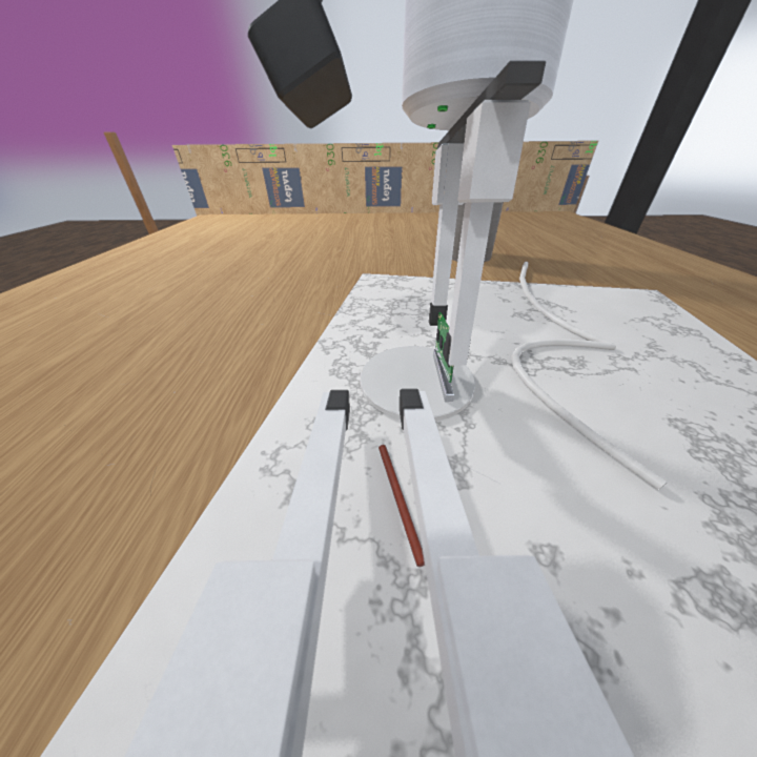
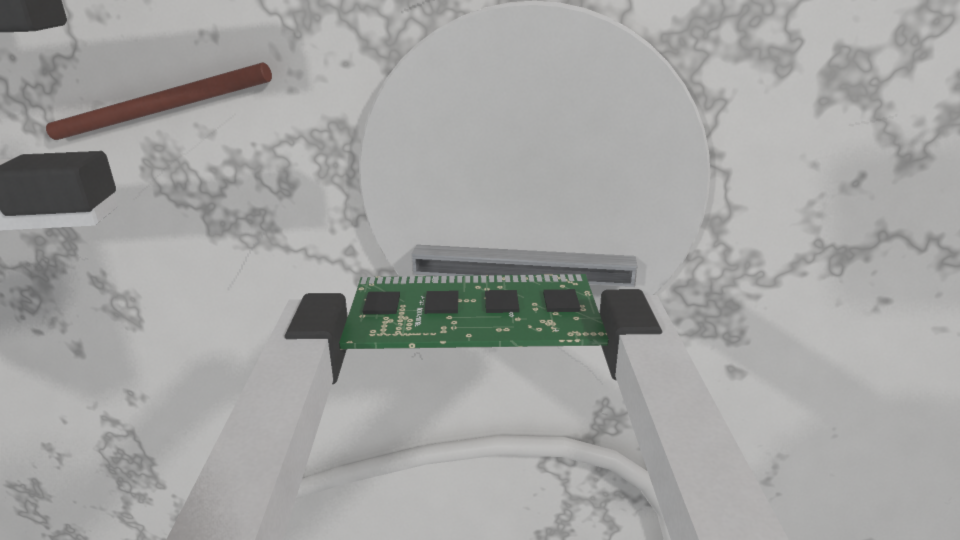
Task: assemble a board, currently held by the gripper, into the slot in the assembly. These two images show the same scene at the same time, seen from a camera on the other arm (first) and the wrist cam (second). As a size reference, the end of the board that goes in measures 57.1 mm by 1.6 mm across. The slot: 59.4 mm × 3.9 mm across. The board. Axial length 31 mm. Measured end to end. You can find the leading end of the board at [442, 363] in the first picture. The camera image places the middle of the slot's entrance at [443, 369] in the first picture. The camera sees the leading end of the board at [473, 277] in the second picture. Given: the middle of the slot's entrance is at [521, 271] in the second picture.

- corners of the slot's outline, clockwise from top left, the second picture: [415, 258], [632, 270], [631, 283], [416, 271]
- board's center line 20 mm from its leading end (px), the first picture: [445, 339]
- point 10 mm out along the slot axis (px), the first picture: [444, 359]
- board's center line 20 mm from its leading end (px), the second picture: [473, 318]
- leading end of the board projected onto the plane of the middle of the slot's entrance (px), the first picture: [440, 378]
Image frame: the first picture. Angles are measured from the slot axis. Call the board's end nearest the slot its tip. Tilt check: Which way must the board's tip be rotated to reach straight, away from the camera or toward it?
The tip must be rotated 8.6° away from the camera.
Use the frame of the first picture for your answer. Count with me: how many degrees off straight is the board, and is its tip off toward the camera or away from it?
8.6 degrees, toward the camera.
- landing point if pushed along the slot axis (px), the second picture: [480, 255]
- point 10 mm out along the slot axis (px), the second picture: [518, 287]
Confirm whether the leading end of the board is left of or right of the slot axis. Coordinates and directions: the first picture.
left
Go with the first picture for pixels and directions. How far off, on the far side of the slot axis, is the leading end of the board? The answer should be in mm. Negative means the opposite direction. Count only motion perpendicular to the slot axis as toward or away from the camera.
-11.9
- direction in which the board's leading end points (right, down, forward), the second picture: [-0.02, -0.45, 0.89]
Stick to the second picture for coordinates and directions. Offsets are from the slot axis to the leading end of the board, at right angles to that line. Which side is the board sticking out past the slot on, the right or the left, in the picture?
left
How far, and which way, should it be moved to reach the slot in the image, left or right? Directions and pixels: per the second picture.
11.9 mm right
